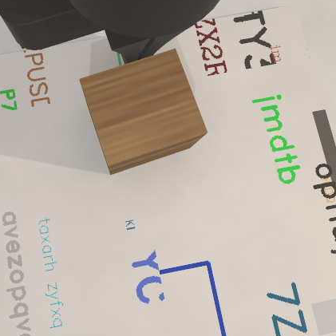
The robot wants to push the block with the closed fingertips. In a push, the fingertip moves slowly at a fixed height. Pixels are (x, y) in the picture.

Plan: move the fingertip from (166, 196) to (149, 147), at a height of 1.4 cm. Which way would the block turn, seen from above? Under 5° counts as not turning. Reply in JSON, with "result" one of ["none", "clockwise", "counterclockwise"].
{"result": "none"}
